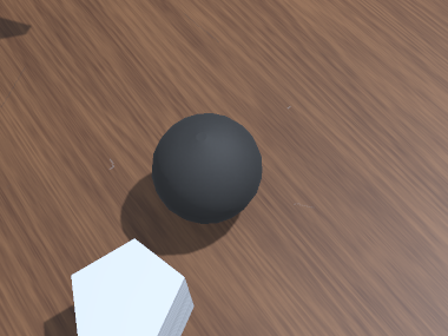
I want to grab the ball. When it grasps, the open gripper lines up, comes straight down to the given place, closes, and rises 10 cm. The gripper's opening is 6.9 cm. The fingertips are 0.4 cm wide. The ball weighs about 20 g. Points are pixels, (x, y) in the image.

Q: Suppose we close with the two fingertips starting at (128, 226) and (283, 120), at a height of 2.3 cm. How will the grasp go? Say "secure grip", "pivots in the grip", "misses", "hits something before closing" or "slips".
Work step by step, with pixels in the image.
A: Way in: clear.
The fingers overlap it by 1.7 cm from their tips.
Width at the pads: 3.8 cm
Once gripped, the pads press on it about 10° from head-on.
Weight: about 20 g
Center of mass: (207, 168), 0.3 cm horizontally from the middle of where it's gripped
The pads can hold that.
Answer: secure grip
